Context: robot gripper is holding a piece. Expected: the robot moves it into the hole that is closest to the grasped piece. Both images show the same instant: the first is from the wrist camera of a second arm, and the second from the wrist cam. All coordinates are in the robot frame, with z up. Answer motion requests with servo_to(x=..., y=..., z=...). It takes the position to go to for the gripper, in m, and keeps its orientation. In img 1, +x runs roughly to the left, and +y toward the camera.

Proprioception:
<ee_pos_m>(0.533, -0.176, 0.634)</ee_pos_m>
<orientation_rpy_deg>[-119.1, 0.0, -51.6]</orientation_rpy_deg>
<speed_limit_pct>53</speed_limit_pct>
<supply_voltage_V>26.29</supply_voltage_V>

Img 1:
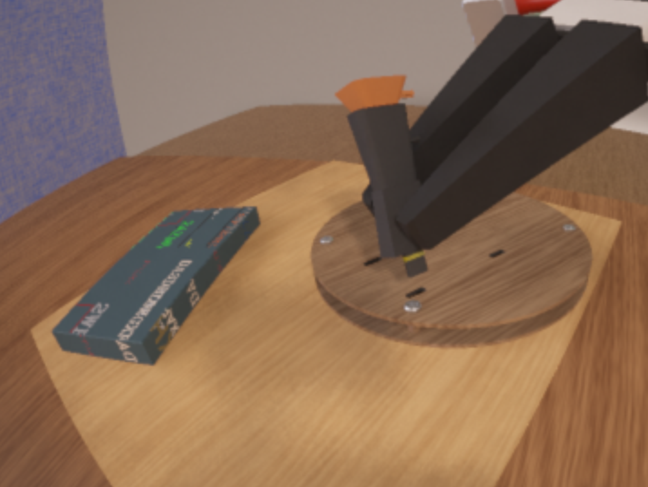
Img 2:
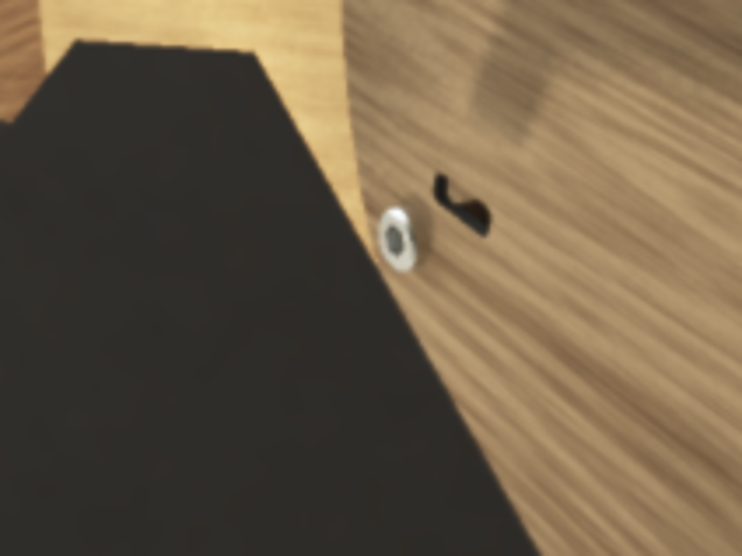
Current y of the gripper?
-0.176 m
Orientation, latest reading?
[-119.1, 0.0, -51.6]
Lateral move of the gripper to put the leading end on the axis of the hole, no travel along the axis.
servo_to(x=0.534, y=-0.182, z=0.634)
